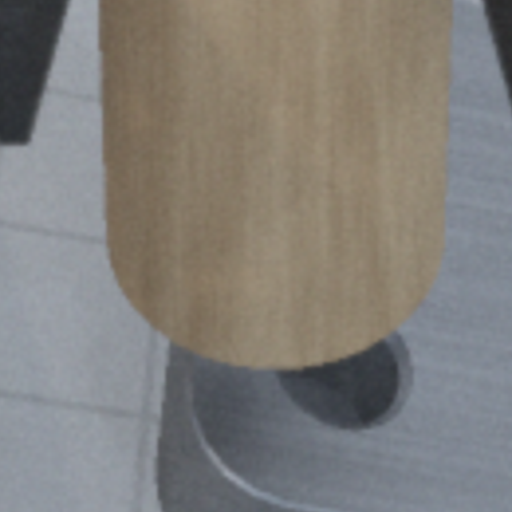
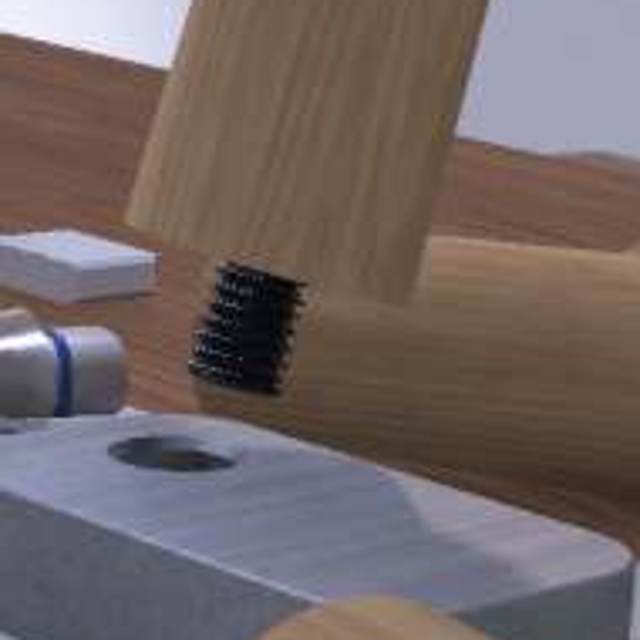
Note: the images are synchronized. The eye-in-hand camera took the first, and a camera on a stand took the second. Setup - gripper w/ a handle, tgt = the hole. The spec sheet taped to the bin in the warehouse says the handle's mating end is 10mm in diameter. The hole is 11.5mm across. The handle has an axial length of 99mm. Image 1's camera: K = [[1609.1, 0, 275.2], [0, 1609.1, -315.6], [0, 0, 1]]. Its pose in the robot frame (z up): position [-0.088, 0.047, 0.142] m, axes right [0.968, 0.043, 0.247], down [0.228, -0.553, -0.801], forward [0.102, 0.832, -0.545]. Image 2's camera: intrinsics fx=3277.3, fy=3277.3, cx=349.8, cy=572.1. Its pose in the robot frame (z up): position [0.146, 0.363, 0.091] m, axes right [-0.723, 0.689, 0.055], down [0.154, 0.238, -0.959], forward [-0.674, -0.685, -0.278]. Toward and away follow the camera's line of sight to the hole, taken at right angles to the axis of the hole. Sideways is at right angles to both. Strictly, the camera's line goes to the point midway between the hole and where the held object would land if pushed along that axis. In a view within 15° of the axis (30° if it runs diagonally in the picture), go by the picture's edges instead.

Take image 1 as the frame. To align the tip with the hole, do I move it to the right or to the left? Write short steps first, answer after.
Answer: Tip at (275, 319), hole at (342, 360)
Gap along the axis ≈ 5.6 mm
Pushed straight in, it lands at (260, 355)
Its miss has a component of 77.2 px to the left
Scale that way ≈ 11.21 px/mm
Offset = 77.2 / 11.21 = 6.9 mm
Answer: Right
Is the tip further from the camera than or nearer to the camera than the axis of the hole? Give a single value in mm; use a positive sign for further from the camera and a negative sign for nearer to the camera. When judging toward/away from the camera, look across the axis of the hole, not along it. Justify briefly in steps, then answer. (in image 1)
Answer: Image 1: tip at (275, 319), hole at (342, 360)
Image 2: tip at (232, 384), hole at (177, 453)
Let g be the gap along the axis, d the offset away from image 1's camera, and s the offset to the right in image 1
s ≈ -6.9 mm
In image 1 it looks 0.2 mm out along the axis: 0.6 g + 0.8 d + 0.03 s = 0.2
In image 2 it looks 6.9 mm out along the axis: 0.97 g - 0.23 d - 0.09 s = 6.9
Solving: g = 5.6 mm, d = -3.7 mm
Answer: -3.7
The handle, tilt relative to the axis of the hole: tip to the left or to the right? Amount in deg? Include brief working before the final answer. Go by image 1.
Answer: Tip at (275, 319)
30 mm back along its center line: (275, 64)
If it were straight, that would be at (370, 94)
The difference has a component of 98.4 px to the left
At about 12.8 px/mm, that's 98.4 / 12.8 = 7.7 mm
Its upper end leans asin(7.7 / 30) = 15° that way, so its tip points to the right
Answer: Right, 15°
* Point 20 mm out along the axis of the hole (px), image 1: (406, 224)
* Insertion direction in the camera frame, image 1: [-0.25, 0.80, 0.55]
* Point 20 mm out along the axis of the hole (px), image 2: (186, 246)
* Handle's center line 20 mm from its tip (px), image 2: (289, 183)
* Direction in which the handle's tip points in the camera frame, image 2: [-0.28, 0.95, 0.15]
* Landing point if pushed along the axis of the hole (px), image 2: (229, 440)
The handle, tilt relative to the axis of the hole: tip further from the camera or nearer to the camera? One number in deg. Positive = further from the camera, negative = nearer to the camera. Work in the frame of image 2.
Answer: -7
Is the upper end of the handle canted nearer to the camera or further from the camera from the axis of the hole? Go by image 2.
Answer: Further
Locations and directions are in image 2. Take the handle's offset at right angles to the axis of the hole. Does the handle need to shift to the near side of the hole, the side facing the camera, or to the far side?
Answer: near
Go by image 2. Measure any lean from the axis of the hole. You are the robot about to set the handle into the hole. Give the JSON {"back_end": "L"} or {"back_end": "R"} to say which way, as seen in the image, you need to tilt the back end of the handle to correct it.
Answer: {"back_end": "L"}
